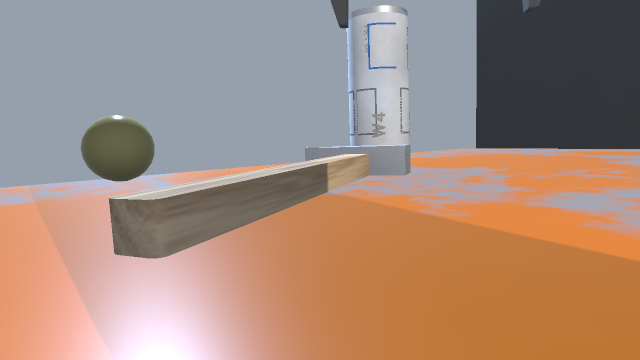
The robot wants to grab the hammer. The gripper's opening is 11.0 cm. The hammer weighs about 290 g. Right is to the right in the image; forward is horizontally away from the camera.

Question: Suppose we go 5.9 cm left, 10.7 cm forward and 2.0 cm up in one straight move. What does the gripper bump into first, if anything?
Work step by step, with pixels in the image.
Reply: Path of the gripper's tip: (433, 18) to (334, 32)
Height above the table: 10.3 cm to 12.3 cm
After 10.9 cm, a finger hits the can at (407, 17).
Answer: The can
